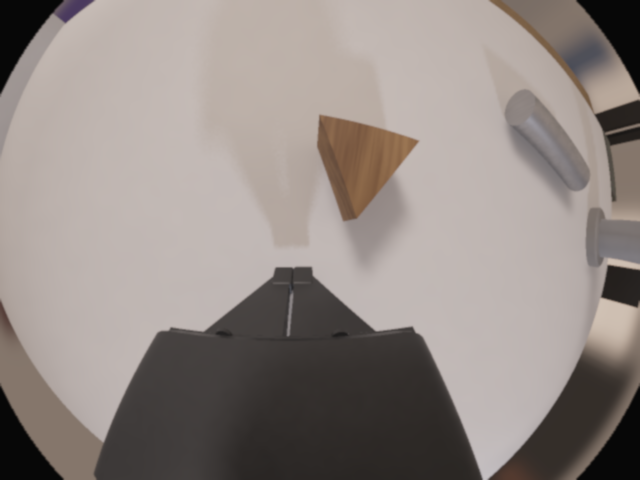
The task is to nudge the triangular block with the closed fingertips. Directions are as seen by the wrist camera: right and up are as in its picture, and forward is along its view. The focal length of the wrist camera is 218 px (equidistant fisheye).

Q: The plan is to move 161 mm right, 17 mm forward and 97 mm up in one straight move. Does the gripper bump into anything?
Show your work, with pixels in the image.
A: Path of the gripper's tip: (293, 272) to (494, 145)
Height above the table: 9 mm to -6 mm
After 99 mm, a finger hits the table at (429, 191).
Answer: Yes.
